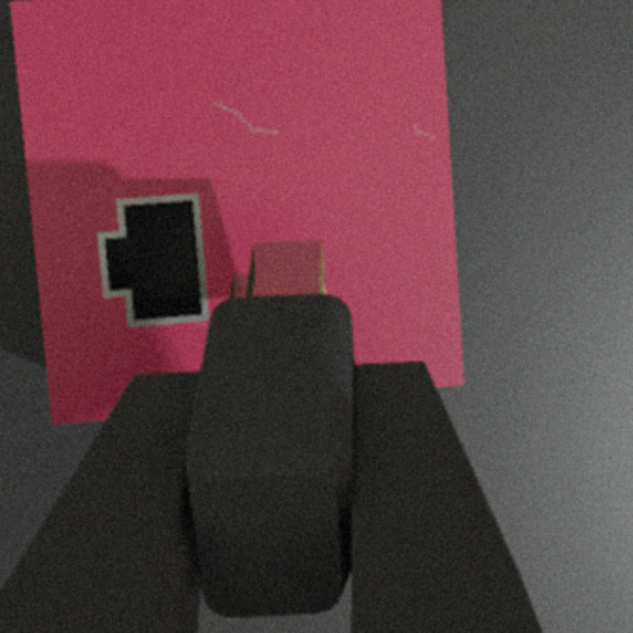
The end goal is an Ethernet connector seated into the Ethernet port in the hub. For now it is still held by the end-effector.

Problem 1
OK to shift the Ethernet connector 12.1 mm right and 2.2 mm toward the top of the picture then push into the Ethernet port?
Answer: No. That move goes the wrong way. Swing the Ethernet connector's rear end 7° right and 18° toward the top of the picture, pivoting on its tip. Shift the Ethernet connector 12.1 mm left and 2.2 mm toward the top of the picture. Then push it straight in.
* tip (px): (291, 294)
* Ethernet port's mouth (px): (163, 260)
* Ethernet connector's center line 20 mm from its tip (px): (282, 394)
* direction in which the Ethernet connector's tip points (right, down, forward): [-0.07, -0.44, 0.90]

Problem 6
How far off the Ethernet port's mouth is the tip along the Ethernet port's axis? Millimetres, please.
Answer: Hard to tell from nearly end-on: about 0 to 16 mm. A look from the side would settle it.
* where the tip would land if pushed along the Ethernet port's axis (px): (280, 278)
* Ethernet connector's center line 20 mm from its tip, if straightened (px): (312, 324)
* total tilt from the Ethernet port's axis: 20°
